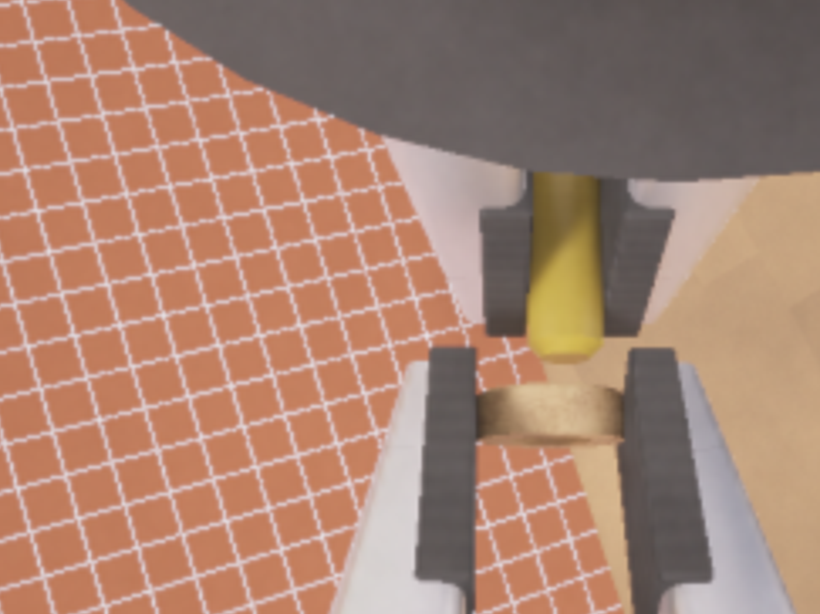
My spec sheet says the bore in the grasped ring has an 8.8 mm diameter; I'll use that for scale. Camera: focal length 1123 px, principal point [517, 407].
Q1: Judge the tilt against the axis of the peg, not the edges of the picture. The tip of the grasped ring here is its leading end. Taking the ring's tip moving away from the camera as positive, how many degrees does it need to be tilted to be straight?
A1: 5°
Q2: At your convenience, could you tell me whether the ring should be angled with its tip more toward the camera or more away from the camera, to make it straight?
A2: Away
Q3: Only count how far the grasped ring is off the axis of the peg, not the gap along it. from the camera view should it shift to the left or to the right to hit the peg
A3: to the right
